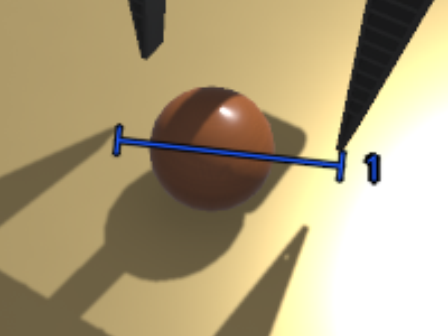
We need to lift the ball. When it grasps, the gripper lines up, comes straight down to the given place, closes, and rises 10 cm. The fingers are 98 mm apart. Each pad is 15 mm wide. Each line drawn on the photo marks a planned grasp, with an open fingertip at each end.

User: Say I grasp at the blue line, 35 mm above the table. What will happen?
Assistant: It's held firmly, and lifts cleanly.
